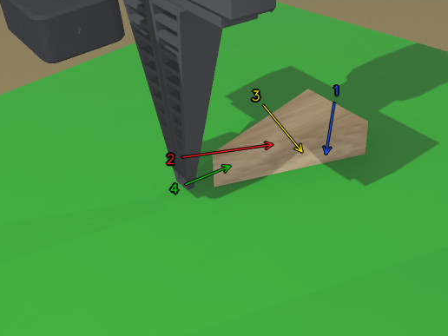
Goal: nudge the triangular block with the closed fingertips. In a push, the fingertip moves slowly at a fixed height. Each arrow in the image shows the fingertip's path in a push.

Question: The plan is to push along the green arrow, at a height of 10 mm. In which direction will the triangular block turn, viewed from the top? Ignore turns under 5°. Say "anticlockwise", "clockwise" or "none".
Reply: none
